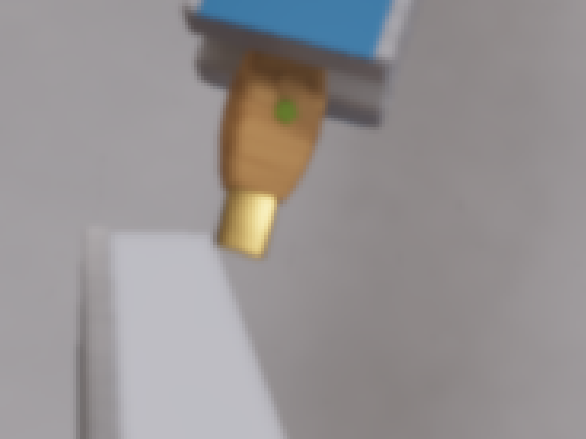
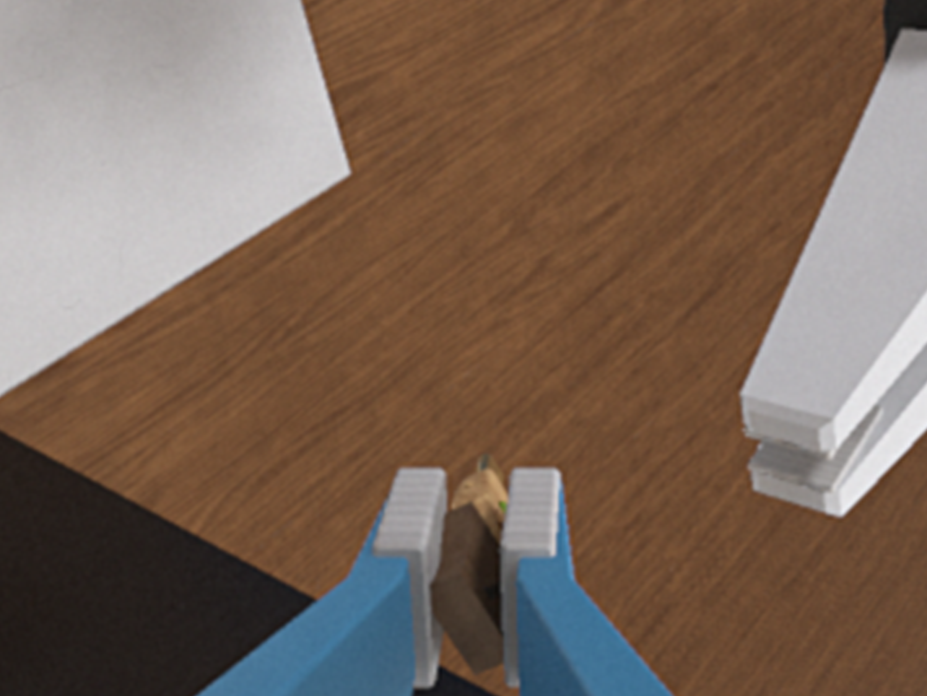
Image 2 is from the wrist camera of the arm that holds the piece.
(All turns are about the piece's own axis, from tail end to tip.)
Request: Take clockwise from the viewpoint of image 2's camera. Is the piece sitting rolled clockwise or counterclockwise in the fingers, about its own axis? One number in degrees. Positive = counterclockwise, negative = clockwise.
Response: 27
